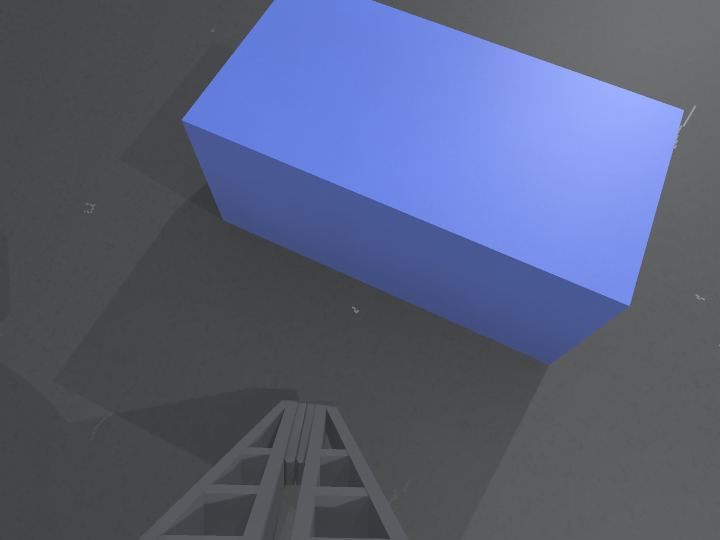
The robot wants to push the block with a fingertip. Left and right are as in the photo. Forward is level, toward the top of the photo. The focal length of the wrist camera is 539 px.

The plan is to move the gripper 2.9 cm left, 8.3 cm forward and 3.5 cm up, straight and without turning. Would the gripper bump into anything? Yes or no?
Yes

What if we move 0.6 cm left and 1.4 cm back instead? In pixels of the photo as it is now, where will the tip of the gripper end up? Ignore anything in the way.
(280, 470)
